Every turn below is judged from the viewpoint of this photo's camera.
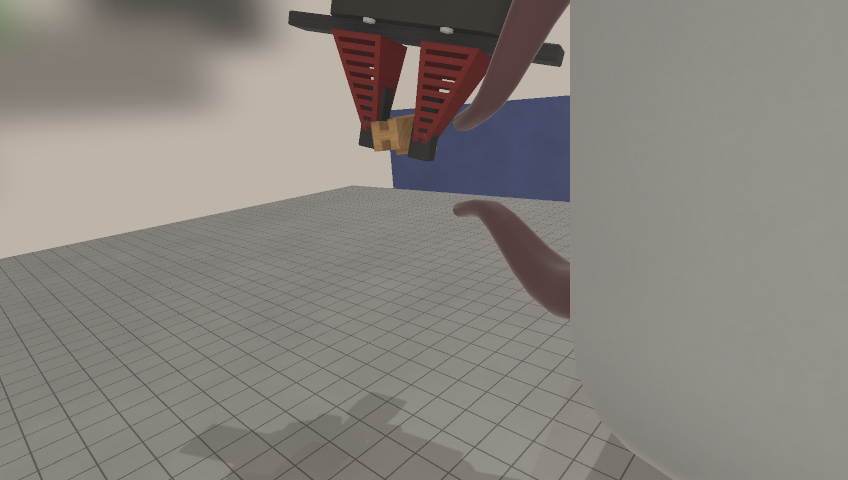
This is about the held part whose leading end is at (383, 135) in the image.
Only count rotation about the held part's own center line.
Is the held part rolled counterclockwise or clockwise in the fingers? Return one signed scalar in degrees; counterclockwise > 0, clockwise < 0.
18
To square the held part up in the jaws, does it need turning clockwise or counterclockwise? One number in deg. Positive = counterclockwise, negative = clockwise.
-18
